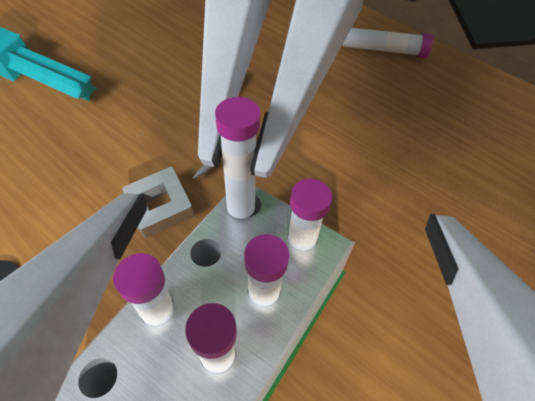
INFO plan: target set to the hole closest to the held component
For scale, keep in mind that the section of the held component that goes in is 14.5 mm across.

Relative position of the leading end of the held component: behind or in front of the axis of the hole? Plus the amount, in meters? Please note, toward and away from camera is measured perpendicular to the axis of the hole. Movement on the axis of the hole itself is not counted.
in front, 0.0024 m
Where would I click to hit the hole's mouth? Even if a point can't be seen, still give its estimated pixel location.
(247, 204)
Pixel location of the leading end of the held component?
(241, 207)
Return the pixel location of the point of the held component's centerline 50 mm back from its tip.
(238, 141)
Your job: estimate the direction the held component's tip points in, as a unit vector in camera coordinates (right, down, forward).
[-0.03, 0.57, 0.82]
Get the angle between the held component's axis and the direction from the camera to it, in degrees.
34°
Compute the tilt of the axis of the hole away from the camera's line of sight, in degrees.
34°
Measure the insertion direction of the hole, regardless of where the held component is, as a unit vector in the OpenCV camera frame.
[-0.03, 0.57, 0.82]
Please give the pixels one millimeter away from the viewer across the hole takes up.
1.6
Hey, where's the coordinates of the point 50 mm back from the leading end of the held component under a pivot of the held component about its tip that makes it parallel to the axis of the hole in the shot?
(238, 141)
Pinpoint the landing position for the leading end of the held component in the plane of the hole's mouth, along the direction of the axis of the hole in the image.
(241, 208)
